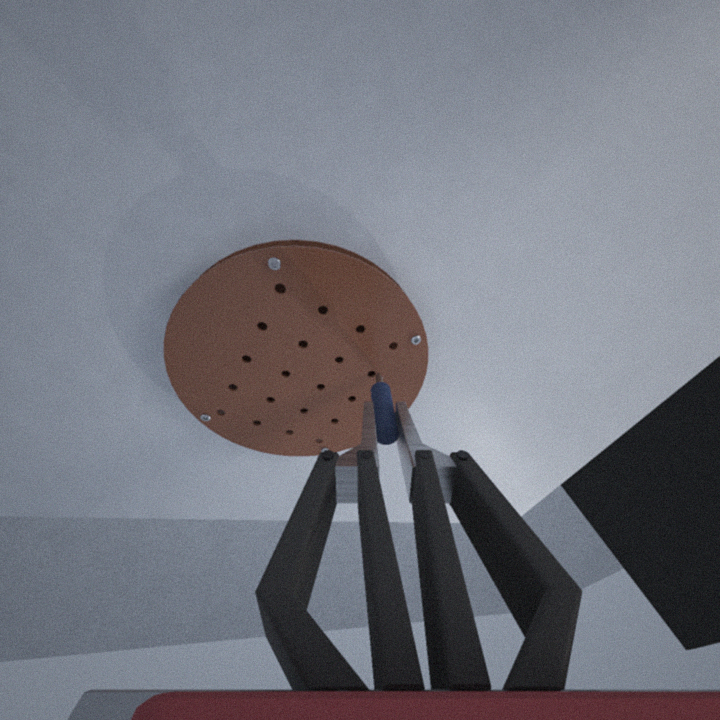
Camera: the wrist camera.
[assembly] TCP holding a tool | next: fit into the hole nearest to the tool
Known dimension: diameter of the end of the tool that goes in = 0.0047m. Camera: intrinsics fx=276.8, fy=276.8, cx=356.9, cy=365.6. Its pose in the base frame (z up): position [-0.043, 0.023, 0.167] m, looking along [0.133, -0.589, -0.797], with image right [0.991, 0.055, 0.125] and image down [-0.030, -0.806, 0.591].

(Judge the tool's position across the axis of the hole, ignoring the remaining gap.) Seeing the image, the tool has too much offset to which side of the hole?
The right
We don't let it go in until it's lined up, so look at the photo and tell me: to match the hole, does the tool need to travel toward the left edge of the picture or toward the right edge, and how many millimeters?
Toward the left edge, 5 mm
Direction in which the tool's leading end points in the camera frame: [0.00, -0.50, 0.87]
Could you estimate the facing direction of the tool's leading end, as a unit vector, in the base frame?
[0.13, -0.11, -0.99]
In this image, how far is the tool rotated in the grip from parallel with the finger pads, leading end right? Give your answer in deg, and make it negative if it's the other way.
0
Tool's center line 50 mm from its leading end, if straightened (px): (394, 426)
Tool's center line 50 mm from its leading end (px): (384, 419)
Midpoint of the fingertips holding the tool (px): (383, 416)
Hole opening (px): (371, 374)
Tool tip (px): (378, 372)
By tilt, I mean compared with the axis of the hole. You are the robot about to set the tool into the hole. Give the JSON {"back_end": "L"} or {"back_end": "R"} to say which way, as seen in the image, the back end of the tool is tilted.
{"back_end": "L"}
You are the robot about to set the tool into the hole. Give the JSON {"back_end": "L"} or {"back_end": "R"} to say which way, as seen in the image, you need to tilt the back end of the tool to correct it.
{"back_end": "R"}
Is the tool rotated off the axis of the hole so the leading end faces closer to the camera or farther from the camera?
Farther
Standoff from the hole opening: 0 mm
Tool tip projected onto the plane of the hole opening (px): (378, 372)
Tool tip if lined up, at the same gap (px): (371, 374)
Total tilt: 10°
